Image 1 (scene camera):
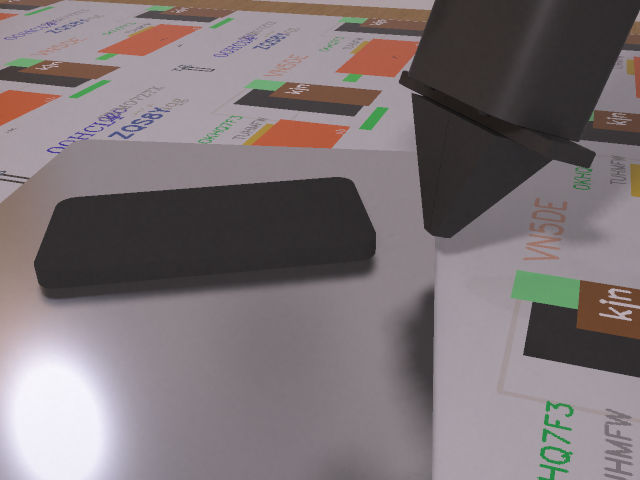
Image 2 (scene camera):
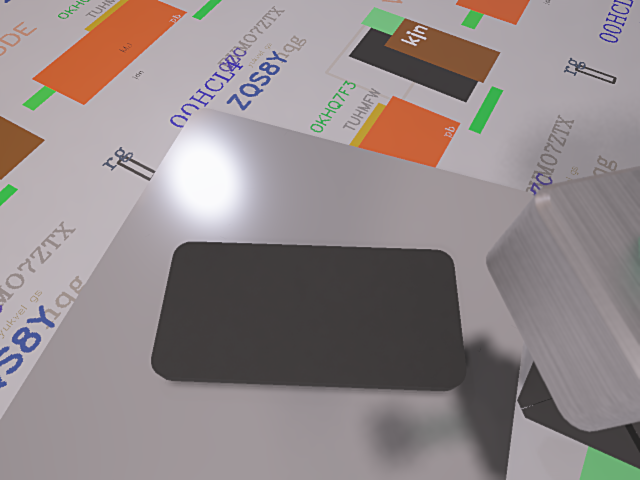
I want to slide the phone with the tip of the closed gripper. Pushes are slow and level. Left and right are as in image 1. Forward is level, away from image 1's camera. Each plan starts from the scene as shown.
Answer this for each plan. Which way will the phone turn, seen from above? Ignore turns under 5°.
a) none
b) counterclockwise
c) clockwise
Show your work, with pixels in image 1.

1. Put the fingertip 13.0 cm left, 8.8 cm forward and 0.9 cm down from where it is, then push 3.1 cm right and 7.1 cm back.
Center of mass: (209, 226)
Path: (161, 172) to (200, 238)
Looking along the push, its line passes 0.7 cm right of the center of mass.
Pushing on the right turns it counterclockwise.
Answer: b

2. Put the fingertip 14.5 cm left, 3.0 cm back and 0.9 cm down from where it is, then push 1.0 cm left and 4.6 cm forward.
Center of mass: (209, 226)
Path: (61, 301) to (70, 241)
Looking along the push, its line passes 6.0 cm left of the center of mass.
Pushing on the left turns it clockwise.
Answer: c

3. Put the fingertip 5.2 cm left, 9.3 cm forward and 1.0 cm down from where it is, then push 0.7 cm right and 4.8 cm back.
Center of mass: (209, 226)
Path: (310, 166) to (324, 207)
Looking along the push, its line passes 5.3 cm left of the center of mass.
Pushing on the left turns it clockwise.
Answer: c

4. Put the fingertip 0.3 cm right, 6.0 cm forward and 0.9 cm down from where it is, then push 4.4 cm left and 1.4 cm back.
Center of mass: (209, 226)
Path: (424, 191) to (334, 206)
The line of the push goes through the center of mass.
That leaves almost no lever to turn it.
Answer: a

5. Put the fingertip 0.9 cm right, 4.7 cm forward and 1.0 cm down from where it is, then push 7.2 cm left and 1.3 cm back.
Center of mass: (209, 226)
Path: (439, 203) to (284, 219)
The line of the push goes through the center of mass.
That leaves almost no lever to turn it.
Answer: a
